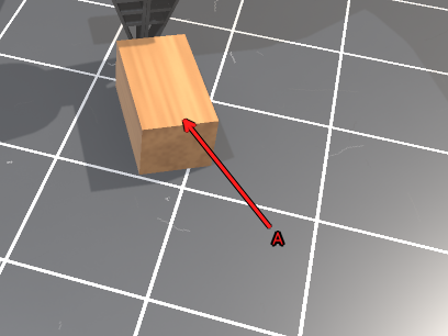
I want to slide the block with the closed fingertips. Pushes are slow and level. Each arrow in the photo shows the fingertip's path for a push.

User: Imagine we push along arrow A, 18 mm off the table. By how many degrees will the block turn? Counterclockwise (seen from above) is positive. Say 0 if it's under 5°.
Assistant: 0
